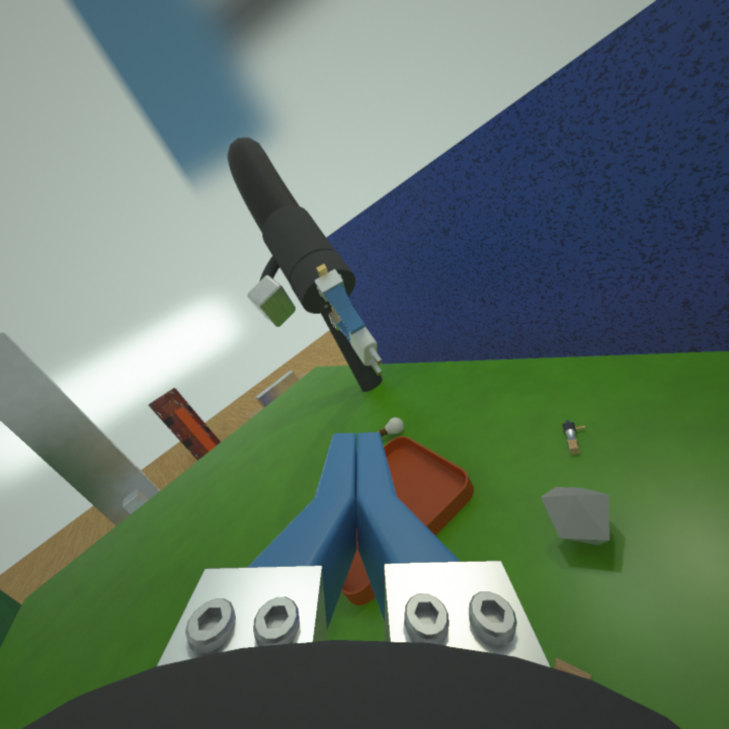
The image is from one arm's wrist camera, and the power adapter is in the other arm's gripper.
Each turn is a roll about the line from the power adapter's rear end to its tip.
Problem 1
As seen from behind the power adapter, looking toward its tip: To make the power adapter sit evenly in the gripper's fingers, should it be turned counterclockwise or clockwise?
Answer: Clockwise
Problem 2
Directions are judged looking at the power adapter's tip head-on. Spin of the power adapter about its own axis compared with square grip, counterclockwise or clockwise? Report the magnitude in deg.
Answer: 7 degrees clockwise
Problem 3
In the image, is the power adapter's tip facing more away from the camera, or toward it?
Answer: Toward
